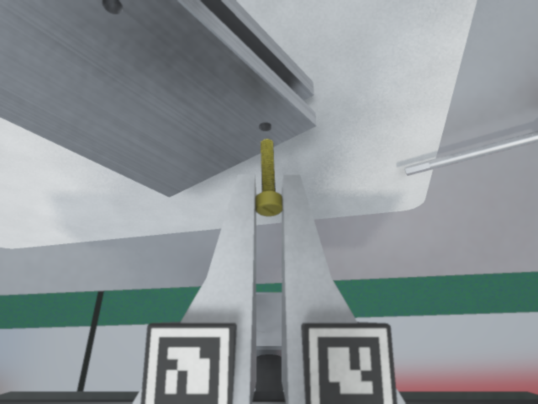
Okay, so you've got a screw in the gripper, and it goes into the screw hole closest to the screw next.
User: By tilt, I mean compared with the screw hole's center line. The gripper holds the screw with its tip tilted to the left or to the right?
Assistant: The tip is tilted to the left.
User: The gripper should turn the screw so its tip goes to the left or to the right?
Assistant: So the tip goes to the right.
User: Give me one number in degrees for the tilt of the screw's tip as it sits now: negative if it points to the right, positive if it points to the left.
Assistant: +2°
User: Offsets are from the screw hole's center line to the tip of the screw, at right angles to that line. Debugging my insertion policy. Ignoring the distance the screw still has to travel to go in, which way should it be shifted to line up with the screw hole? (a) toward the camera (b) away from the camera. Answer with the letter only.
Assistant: b
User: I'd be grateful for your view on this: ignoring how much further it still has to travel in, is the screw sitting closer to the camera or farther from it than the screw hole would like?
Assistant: closer
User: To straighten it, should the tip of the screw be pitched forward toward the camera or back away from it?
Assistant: The tip should be pitched forward toward the camera.
